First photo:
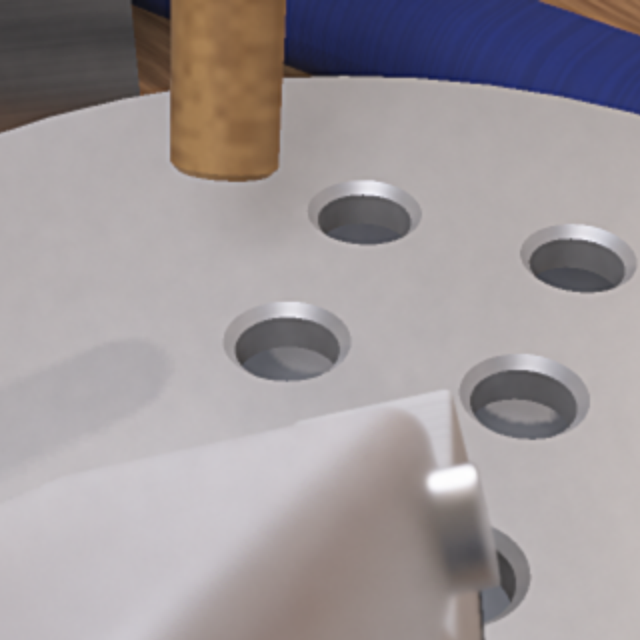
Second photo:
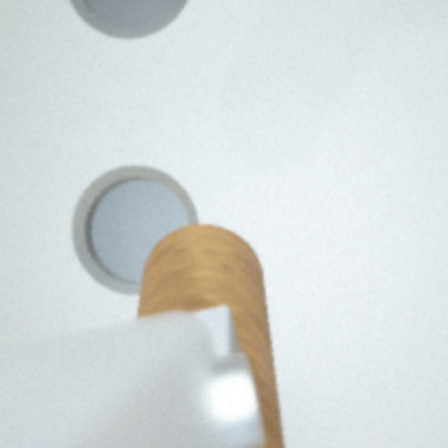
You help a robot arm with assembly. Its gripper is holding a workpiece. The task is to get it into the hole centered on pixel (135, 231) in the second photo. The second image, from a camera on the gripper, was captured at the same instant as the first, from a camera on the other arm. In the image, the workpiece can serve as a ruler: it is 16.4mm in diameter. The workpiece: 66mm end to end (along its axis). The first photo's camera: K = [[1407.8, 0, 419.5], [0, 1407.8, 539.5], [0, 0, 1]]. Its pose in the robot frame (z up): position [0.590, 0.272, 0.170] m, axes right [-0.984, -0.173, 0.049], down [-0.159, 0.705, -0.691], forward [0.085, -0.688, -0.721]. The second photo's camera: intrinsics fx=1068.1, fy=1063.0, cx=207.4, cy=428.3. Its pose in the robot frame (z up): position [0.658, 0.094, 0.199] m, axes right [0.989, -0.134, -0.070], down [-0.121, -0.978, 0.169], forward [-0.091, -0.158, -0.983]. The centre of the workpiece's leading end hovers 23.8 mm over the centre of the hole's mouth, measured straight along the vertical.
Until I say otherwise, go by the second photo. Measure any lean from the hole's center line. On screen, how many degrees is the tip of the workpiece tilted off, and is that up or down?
20°, up

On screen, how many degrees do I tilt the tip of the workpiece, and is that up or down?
20°, down

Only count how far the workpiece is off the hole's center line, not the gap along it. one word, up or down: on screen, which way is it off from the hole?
down

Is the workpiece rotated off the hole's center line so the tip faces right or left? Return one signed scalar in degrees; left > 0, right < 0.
4

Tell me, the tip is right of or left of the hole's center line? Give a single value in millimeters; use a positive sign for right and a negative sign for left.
12.4
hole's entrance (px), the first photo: (287, 340)
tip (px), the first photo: (224, 171)
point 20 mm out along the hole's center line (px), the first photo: (284, 233)
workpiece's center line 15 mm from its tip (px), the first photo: (227, 68)
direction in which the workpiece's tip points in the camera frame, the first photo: [-0.09, 0.90, 0.44]
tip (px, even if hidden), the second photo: (203, 279)
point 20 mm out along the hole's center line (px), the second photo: (115, 228)
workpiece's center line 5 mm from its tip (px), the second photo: (203, 293)
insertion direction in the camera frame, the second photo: [0.07, -0.17, 0.98]
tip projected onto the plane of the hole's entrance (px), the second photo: (214, 274)
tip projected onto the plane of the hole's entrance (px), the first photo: (231, 299)

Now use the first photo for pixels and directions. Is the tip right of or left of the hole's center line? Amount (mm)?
8.7 mm left

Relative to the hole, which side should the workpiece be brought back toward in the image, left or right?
Right
